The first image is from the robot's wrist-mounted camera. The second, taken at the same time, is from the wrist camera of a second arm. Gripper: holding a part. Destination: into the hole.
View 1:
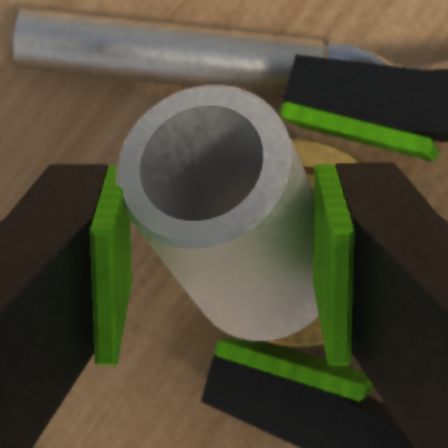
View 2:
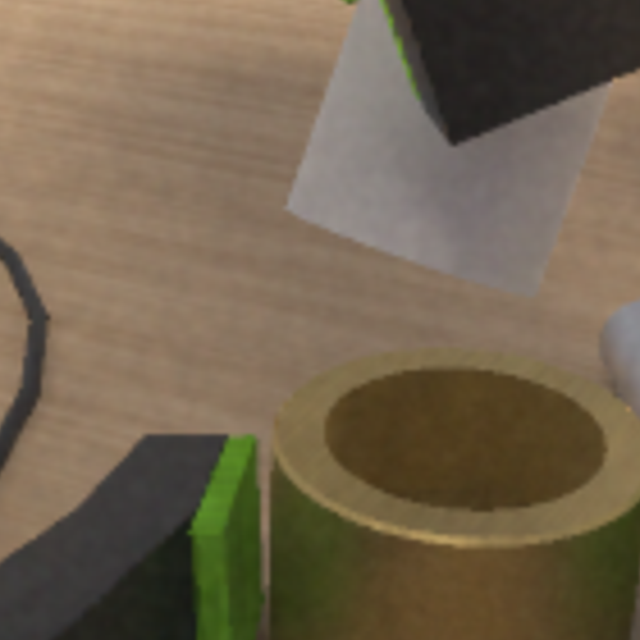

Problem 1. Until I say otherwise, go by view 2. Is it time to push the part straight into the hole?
Not yet. Tilt the part's back end 15 deg to the left and 20 deg nearer to the camera, pivoting on its tip. Move the part 0.5 cm to the right and 0.4 cm nearer to the camera. Then guide it straight in.
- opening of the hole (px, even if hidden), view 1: (298,241)
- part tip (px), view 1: (264,268)
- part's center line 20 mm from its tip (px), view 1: (225,202)
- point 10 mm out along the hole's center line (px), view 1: (303,239)
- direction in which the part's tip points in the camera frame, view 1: [0.26, 0.44, 0.86]
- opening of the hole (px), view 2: (465,434)
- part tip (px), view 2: (411,250)
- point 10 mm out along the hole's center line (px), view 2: (476,309)
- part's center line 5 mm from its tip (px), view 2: (434,184)
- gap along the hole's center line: 1.2 cm
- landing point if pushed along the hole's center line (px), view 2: (401,404)
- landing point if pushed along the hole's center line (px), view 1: (261,268)

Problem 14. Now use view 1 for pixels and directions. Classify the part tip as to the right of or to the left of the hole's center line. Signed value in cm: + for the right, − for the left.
-0.5

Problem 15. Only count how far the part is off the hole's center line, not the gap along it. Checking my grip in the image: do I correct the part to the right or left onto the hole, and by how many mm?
Right, 5 mm
